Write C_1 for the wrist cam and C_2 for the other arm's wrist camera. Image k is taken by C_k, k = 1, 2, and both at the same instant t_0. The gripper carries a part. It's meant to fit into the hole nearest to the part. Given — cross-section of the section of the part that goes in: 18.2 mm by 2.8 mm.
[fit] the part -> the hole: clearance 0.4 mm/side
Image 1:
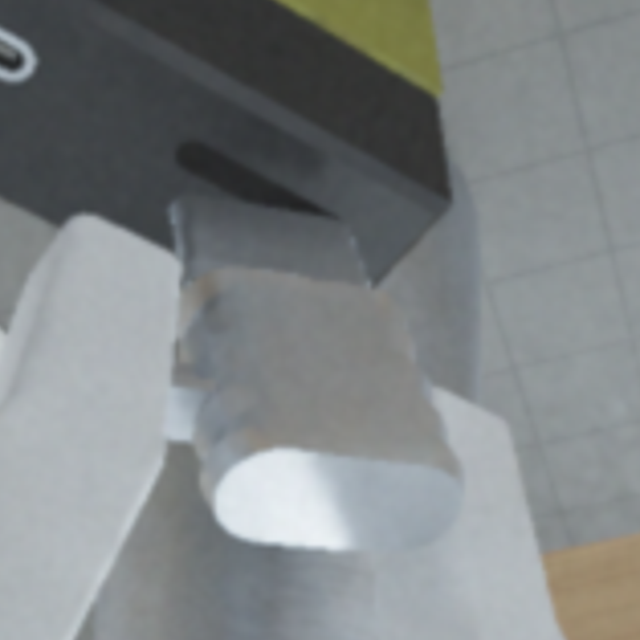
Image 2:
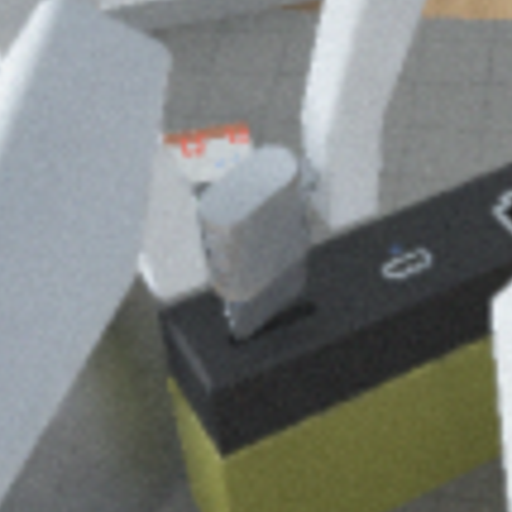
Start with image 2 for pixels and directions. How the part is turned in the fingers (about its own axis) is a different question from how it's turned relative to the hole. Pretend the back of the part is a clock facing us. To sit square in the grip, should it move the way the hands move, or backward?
It should move the way the hands move, 16°.
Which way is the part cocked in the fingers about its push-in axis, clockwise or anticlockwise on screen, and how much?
anticlockwise, 16°
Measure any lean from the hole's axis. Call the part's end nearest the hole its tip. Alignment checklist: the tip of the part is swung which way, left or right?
right
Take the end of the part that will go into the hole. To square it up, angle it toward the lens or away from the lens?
Toward the lens
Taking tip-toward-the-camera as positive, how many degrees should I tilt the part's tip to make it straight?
11 degrees
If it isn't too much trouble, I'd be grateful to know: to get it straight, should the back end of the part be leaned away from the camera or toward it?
Away
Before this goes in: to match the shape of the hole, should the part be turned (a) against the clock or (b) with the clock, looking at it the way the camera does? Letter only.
b
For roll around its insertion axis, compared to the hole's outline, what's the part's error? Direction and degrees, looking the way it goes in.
Counterclockwise 16°
